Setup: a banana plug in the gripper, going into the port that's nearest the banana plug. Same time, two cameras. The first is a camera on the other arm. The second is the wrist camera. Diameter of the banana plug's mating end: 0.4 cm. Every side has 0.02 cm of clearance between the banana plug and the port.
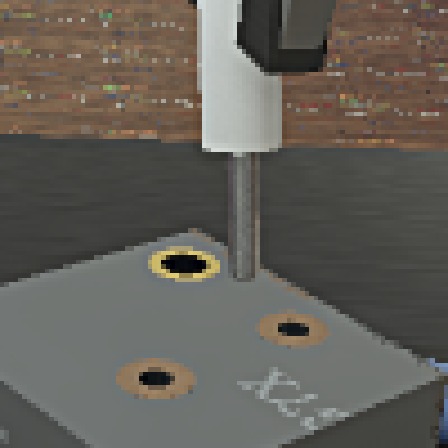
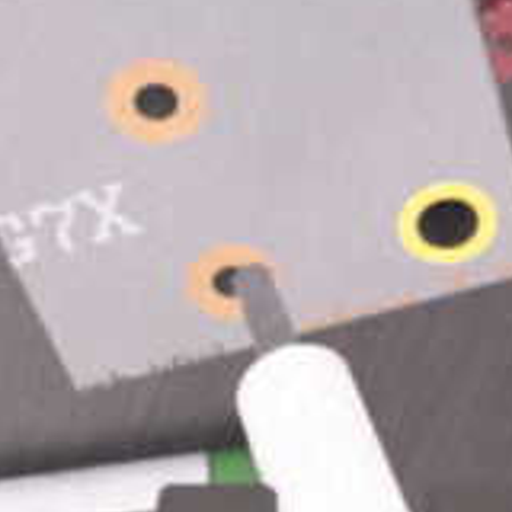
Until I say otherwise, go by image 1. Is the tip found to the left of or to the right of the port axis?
left
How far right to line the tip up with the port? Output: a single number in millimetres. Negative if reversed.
+7
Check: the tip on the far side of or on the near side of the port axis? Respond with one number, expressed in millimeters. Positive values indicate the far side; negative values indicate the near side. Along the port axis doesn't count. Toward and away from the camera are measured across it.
-1
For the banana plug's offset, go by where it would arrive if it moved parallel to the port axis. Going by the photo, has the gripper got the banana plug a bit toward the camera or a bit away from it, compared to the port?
A bit toward the camera, 1 mm.
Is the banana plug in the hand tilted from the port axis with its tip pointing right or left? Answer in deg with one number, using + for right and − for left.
+6
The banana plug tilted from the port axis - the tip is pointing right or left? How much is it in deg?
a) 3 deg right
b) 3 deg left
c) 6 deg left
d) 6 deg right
d
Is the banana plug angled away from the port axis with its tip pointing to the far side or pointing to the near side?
near side
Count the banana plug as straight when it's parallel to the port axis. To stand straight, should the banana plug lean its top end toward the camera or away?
toward
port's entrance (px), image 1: (292, 329)
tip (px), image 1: (244, 277)
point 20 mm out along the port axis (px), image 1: (306, 196)
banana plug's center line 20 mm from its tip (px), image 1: (241, 130)
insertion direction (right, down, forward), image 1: [-0.12, 0.91, 0.41]
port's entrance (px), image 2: (232, 281)
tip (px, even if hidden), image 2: (251, 275)
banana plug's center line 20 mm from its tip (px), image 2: (299, 405)
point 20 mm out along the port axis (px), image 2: (233, 410)
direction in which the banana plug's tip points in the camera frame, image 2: [-0.27, -0.53, 0.81]
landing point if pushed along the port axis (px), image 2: (250, 227)
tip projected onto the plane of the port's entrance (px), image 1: (240, 329)
